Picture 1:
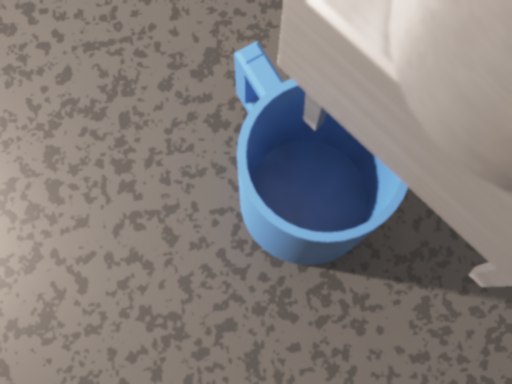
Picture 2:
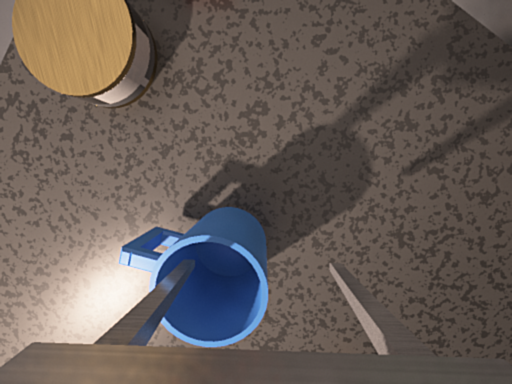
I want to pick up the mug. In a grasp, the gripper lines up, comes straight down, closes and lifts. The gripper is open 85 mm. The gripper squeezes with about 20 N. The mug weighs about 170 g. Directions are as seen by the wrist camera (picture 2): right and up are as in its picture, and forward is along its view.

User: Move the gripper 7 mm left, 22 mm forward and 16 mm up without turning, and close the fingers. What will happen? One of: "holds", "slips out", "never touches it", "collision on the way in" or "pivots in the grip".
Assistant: collision on the way in

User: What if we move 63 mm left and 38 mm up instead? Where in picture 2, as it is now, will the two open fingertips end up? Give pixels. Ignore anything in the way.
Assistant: (96, 203) and (228, 205)

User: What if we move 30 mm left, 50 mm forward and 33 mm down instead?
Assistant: (177, 281) and (275, 283)
